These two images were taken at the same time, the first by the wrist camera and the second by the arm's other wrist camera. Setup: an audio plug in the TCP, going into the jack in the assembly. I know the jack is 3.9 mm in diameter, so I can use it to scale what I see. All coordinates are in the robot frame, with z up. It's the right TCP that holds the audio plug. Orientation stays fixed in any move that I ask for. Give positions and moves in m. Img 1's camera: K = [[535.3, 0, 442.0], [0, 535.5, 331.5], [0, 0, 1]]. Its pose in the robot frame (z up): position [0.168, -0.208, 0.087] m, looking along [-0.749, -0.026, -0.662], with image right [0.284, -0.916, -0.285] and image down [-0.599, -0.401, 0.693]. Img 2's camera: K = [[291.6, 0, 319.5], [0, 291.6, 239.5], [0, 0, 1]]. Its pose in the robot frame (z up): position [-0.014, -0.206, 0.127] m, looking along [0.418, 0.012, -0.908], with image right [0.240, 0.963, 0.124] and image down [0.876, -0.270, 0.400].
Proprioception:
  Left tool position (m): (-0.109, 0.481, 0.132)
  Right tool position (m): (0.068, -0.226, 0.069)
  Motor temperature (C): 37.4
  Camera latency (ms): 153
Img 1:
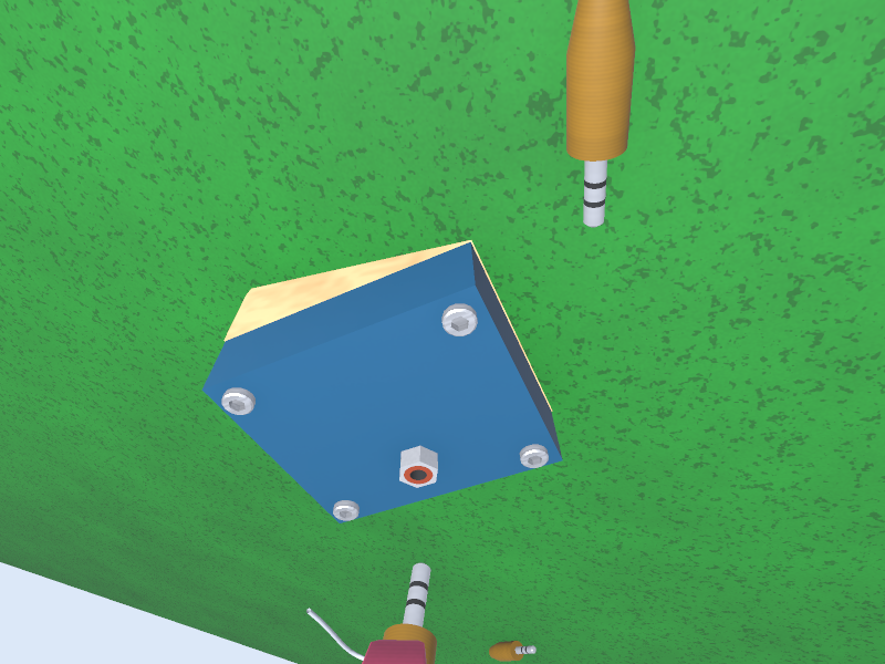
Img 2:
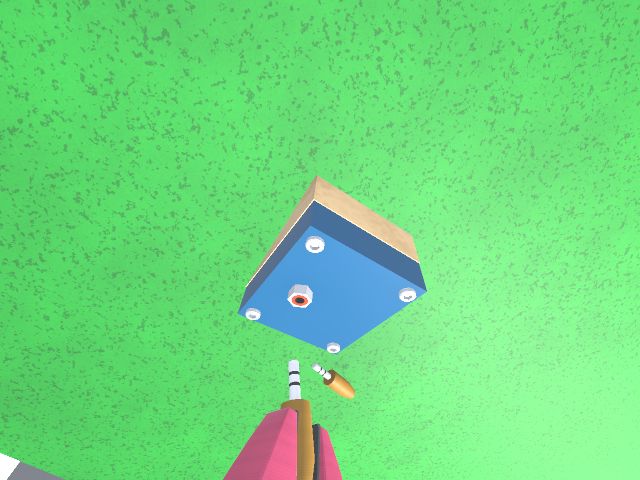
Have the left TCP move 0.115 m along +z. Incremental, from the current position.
(0.000, 0.000, 0.115)

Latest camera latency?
153 ms
